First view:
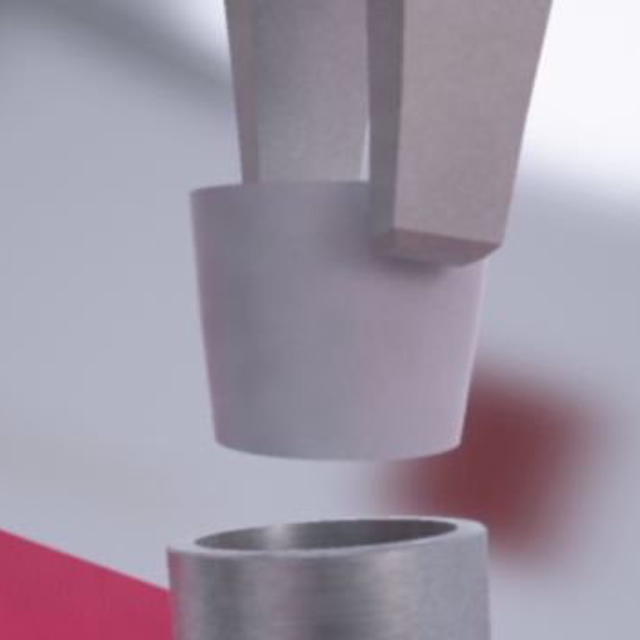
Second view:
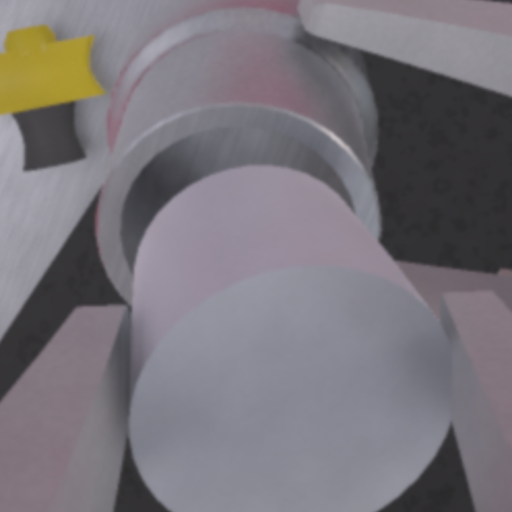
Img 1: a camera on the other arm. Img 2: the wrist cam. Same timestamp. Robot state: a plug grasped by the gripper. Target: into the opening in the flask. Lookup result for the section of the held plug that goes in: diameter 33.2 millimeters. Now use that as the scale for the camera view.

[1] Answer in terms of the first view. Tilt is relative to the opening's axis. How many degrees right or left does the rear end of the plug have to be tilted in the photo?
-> 4° left.

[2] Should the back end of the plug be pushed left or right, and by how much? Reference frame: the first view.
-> Left, 4°

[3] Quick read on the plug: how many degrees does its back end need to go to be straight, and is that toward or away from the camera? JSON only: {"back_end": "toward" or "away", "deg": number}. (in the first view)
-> {"back_end": "away", "deg": 10}

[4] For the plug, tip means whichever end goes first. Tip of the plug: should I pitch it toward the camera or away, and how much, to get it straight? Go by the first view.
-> Toward, 10°

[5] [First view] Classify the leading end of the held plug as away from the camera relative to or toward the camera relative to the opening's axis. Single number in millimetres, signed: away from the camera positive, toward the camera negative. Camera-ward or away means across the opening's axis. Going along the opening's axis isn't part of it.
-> -1.3

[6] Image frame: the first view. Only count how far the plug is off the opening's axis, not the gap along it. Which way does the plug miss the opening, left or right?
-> right

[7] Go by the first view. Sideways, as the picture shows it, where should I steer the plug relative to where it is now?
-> Further left
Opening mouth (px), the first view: x=325, y=532
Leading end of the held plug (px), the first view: x=336, y=437
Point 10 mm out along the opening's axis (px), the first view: x=320, y=454
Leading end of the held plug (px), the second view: x=251, y=270
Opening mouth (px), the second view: x=238, y=233
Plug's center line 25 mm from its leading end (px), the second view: x=291, y=392
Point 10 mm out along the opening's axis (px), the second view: x=237, y=272
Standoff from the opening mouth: 12.0 mm
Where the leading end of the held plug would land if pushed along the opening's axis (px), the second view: x=251, y=224
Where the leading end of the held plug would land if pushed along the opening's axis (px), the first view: x=342, y=532

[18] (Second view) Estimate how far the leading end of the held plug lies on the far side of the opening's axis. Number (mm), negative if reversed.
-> -1.6

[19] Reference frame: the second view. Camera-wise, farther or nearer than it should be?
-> Nearer
